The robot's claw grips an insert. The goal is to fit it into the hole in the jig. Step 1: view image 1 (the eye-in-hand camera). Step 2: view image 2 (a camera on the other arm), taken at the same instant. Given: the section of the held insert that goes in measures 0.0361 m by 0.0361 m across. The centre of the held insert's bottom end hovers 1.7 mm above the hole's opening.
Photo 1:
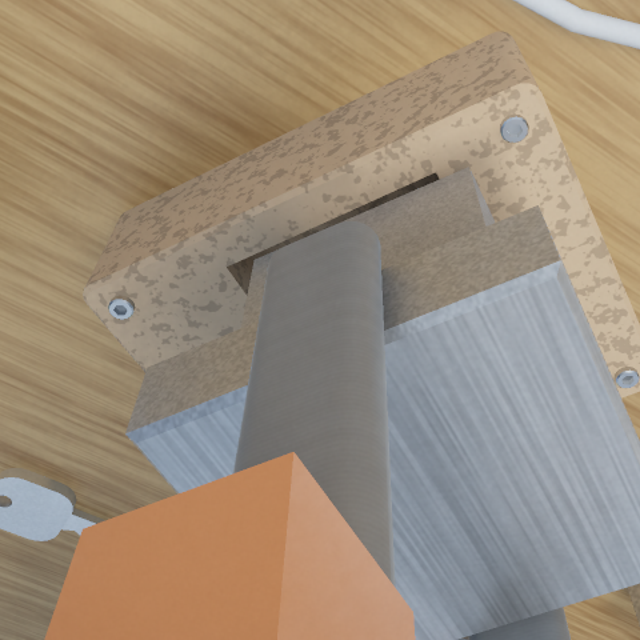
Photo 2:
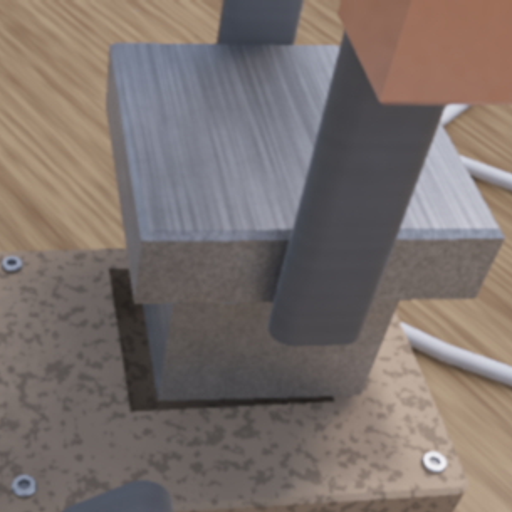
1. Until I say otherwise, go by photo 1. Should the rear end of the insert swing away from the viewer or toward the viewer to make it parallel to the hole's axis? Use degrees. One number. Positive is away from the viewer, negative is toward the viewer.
1

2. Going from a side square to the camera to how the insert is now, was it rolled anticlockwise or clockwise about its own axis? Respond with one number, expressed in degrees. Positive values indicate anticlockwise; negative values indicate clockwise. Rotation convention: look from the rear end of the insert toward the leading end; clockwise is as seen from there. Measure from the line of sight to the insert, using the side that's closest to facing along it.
20

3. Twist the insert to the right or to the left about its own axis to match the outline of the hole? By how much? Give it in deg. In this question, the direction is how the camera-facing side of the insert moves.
Left, 1°

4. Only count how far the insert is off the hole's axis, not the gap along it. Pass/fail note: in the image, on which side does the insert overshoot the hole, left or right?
Right

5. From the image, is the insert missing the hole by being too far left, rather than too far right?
No

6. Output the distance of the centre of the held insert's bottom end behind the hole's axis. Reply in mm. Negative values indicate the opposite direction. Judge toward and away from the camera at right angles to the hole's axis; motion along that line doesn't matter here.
-2

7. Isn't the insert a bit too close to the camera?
Yes

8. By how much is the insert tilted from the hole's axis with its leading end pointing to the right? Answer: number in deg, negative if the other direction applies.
0
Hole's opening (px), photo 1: (381, 306)
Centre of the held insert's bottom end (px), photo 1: (408, 302)
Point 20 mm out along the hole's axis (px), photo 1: (384, 389)
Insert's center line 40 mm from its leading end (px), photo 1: (427, 495)
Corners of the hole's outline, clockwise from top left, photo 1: (226, 267), (435, 172), (525, 343), (335, 418)
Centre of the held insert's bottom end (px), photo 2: (242, 324)
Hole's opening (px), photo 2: (215, 331)
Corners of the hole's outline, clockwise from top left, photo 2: (108, 268), (288, 263), (335, 401), (130, 411)
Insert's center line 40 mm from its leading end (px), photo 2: (286, 139)
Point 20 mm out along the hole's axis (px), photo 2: (231, 249)
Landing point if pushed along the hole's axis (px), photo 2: (240, 331)
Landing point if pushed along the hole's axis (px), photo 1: (407, 296)

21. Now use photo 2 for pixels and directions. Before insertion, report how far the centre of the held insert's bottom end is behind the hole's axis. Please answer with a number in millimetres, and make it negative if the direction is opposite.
1
